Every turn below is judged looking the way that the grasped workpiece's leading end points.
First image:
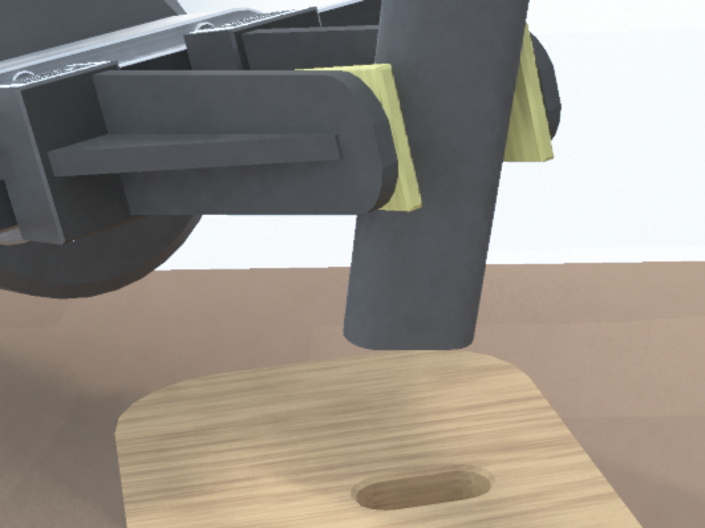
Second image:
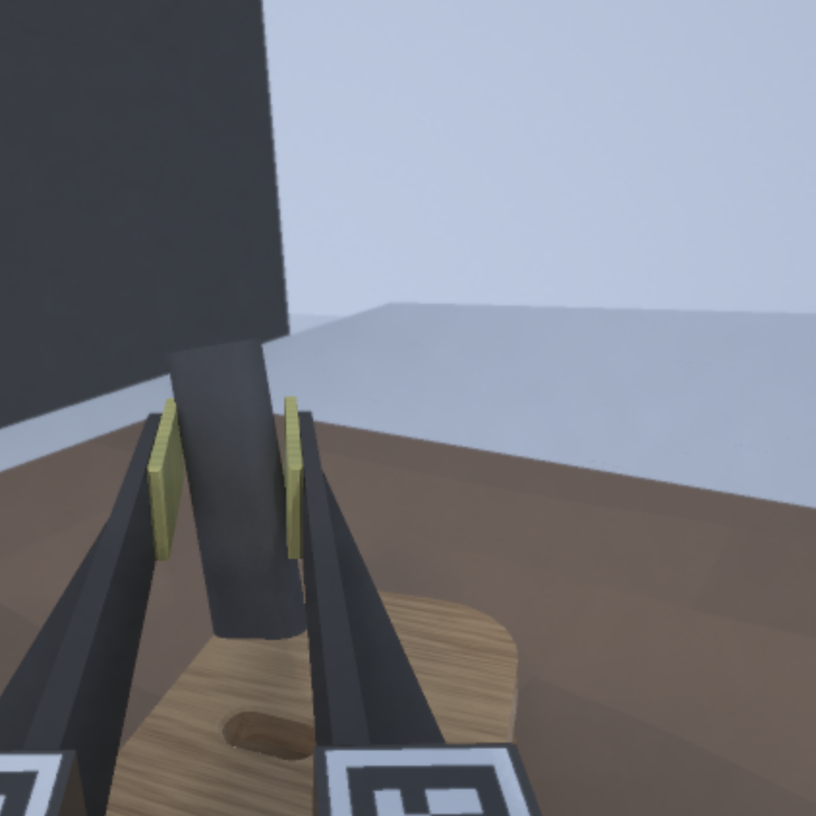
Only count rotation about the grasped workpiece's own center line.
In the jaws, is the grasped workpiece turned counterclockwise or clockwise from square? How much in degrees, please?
24° clockwise
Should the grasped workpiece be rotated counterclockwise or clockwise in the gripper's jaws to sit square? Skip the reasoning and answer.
Counterclockwise
